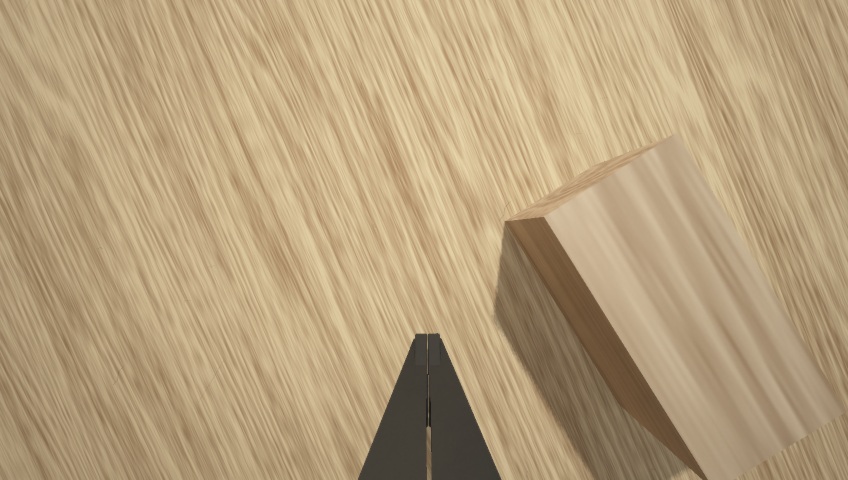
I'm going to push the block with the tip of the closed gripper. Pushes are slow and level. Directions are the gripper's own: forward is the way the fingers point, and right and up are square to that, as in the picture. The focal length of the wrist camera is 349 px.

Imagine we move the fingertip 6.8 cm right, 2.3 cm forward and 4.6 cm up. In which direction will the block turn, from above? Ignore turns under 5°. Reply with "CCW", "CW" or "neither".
CW

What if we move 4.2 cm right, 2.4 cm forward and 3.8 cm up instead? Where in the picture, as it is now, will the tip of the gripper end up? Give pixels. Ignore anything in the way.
[524, 239]

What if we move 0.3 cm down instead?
[427, 352]

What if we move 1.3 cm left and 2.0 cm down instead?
[398, 380]

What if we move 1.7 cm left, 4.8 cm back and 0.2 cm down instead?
[373, 469]
